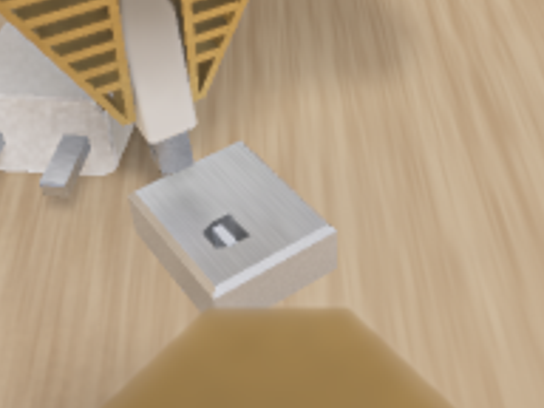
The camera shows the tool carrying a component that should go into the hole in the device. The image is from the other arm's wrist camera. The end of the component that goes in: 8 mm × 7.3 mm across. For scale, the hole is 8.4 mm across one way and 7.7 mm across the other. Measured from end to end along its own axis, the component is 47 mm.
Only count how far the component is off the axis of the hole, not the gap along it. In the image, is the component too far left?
Yes
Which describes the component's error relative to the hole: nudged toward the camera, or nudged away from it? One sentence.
It's nudged away from the camera.
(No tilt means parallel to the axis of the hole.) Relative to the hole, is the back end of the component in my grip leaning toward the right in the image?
No
